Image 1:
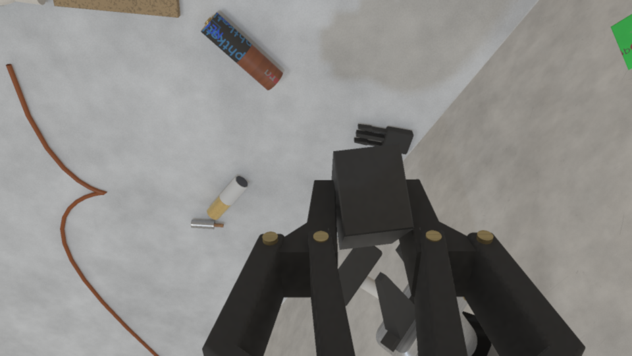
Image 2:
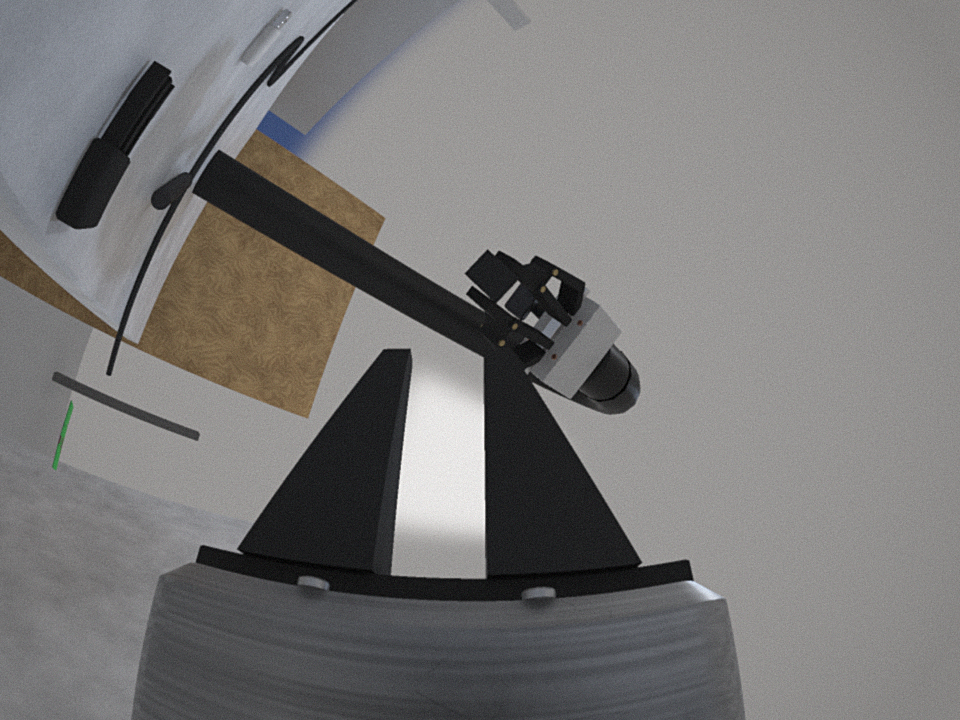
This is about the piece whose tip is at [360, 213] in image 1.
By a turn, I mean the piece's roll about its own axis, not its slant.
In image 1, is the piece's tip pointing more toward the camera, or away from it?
Away

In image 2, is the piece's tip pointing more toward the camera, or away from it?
Toward

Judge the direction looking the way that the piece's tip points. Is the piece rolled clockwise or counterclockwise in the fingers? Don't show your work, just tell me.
Counterclockwise

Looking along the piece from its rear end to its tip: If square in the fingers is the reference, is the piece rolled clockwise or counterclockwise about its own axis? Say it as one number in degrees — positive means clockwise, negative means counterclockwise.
-6.4
